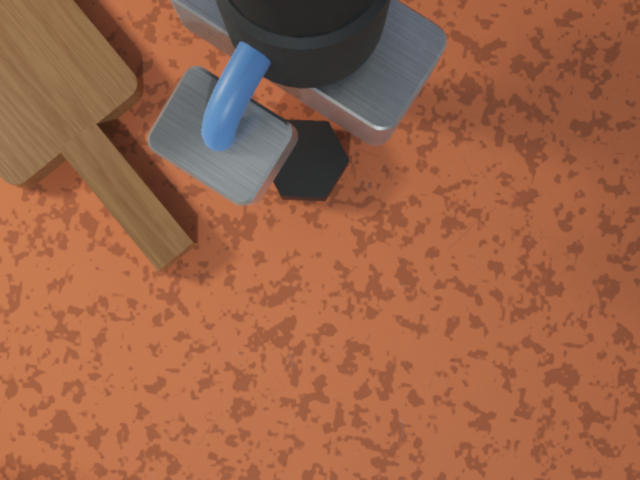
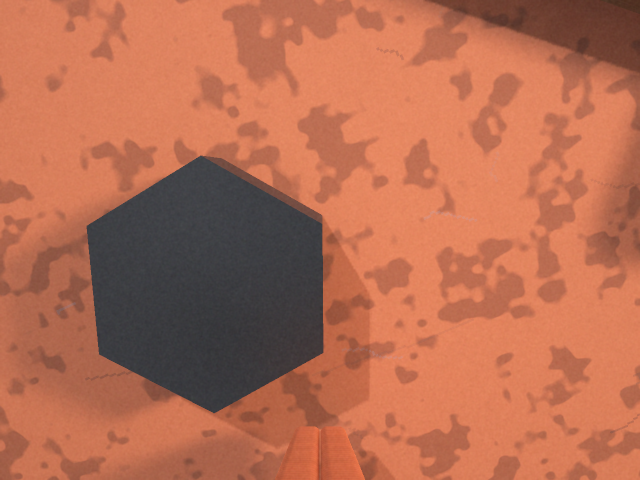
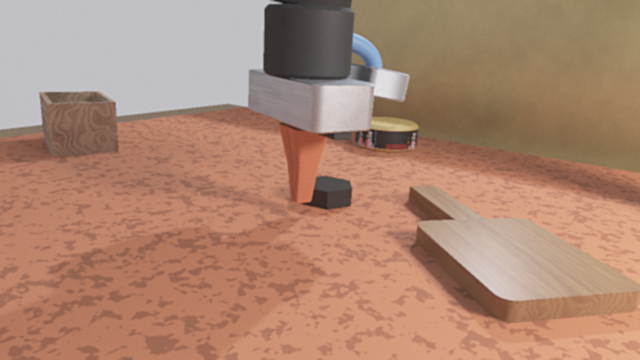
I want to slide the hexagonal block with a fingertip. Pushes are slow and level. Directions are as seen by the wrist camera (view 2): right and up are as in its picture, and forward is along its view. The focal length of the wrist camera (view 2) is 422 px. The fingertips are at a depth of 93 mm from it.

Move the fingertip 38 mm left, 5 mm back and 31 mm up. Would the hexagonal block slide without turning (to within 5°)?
No
